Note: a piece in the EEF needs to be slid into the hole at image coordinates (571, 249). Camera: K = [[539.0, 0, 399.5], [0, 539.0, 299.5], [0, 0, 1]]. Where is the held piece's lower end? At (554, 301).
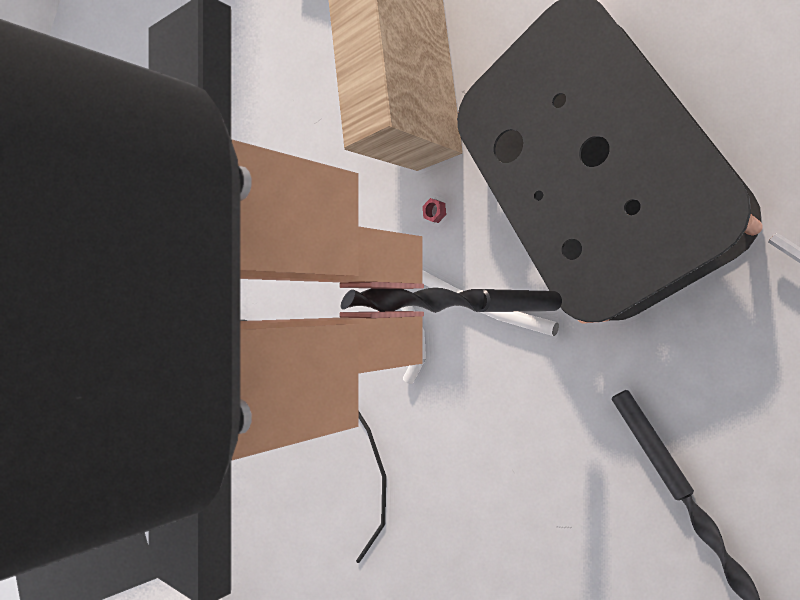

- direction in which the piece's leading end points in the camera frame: [0.75, 0.01, 0.66]
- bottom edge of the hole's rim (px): (570, 260)
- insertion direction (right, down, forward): [0.65, 0.00, 0.76]
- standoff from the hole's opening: 6 mm

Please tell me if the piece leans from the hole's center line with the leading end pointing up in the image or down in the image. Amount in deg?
1° up

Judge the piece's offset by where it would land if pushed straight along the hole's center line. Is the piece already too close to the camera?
No

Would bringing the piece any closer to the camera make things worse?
No

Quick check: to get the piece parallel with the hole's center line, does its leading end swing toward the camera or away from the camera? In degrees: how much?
8° away
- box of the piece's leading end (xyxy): [547, 293, 561, 309]
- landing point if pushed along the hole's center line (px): (561, 301)
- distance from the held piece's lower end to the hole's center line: 18 mm
